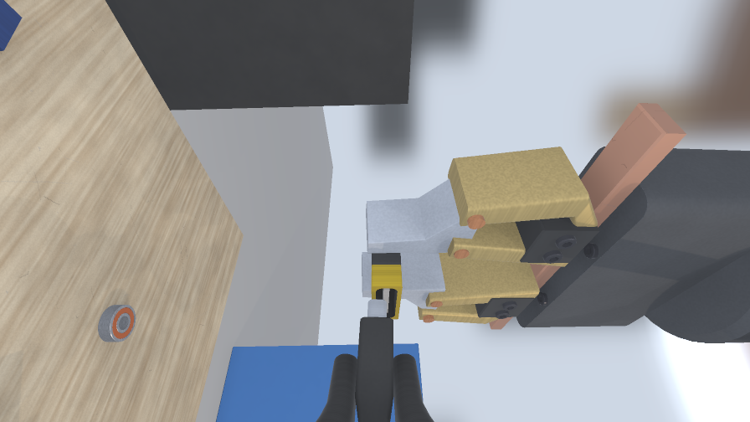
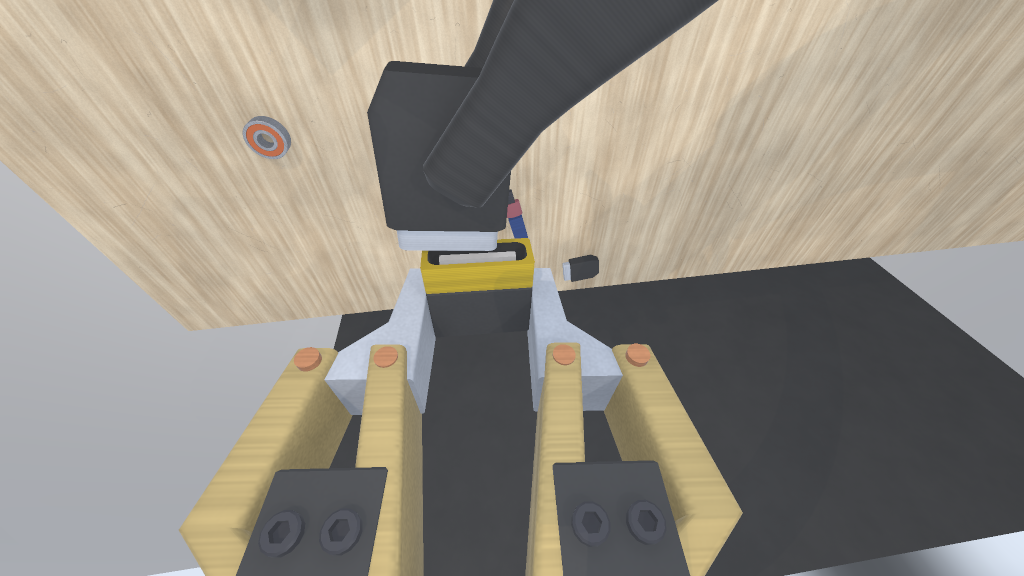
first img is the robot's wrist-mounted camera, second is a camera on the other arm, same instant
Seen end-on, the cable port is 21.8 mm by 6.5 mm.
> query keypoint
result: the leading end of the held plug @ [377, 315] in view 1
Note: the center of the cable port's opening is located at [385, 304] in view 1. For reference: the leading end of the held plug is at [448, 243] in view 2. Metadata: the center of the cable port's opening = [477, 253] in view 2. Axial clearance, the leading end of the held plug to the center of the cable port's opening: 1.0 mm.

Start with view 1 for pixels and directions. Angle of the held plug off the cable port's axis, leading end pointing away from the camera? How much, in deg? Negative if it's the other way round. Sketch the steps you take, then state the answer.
Leading end at [377, 315]
20 mm back along its center line: [375, 379]
If it were straight, that would be at [377, 380]
The difference has a component of 1.3 px closer to the camera
At about 0.89 px/mm, that's 1.3 / 0.89 = 1.5 mm
Its rear end leans asin(1.5 / 20) = 4° that way, so its leading end points farther from the camera
So: 4
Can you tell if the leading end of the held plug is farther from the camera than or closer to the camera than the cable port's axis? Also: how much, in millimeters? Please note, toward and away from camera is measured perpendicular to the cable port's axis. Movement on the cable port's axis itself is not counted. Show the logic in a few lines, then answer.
View 1: leading end at [377, 315], cable port at [385, 304]
View 2: leading end at [448, 243], cable port at [477, 253]
Let g be the gap along the axis, d the offset away from view 1's camera, and s the offset to the right in view 1
s ≈ -2.8 mm
In view 1 it looks 3.4 mm out along the axis: 0.91 g + 0.41 d + 0.01 s = 3.4
In view 2 it looks -6.2 mm across the axis (right is positive): -1.0 d + 0.02 s = -6.2
Solving: g = 1.0 mm, d = 6.1 mm
So: farther, 6.1 mm
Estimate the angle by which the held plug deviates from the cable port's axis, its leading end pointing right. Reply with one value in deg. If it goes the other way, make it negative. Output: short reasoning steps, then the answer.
Leading end at [377, 315]
20 mm back along its center line: [375, 379]
If it were straight, that would be at [377, 380]
The difference has a component of 2.5 px left
At about 3.43 px/mm, that's 2.5 / 3.43 = 0.7 mm
Its rear end leans asin(0.7 / 20) = 2° that way, so its leading end points right
So: 2
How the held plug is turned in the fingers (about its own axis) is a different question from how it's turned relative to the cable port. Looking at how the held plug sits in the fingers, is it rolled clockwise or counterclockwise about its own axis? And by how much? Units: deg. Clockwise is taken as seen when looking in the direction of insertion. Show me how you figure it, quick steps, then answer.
Across its leading end, its midline runs from [368, 314] to [386, 315]
Square in the fingers, that would run from [368, 314] to [386, 315]
So it's rolled about 0°
So: 0 degrees
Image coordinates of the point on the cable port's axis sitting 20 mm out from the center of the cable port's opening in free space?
[387, 371]
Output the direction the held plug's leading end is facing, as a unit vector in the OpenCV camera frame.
[0.04, -0.72, 0.69]
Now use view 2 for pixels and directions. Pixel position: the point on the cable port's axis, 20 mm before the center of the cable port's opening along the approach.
[472, 167]
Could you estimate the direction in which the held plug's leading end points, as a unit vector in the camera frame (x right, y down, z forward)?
[-0.09, 0.73, 0.67]
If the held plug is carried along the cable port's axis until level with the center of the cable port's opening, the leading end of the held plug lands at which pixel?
[449, 246]
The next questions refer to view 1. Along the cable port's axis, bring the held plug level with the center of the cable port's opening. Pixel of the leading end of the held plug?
[377, 312]
